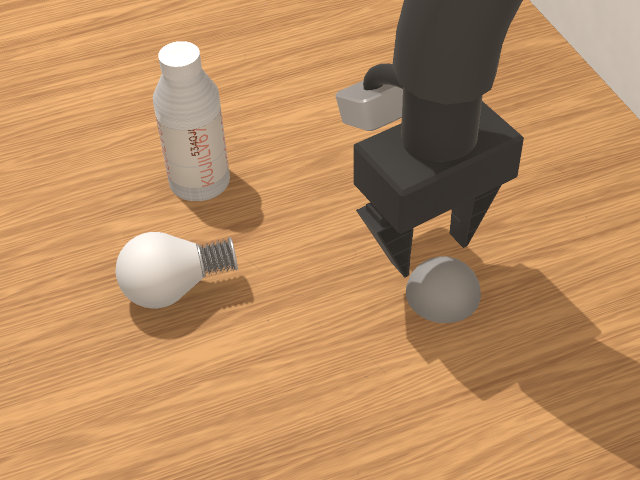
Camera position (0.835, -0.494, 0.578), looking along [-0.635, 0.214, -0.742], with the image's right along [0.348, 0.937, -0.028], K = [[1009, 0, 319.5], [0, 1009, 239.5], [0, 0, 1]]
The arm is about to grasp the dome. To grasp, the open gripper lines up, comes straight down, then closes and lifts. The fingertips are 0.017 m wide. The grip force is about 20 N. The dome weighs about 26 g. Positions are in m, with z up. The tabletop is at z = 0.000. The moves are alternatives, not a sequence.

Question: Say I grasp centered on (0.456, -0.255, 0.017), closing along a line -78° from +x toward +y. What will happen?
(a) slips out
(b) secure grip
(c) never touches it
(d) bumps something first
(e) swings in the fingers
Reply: c

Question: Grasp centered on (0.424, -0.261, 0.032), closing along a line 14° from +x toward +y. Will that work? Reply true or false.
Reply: false
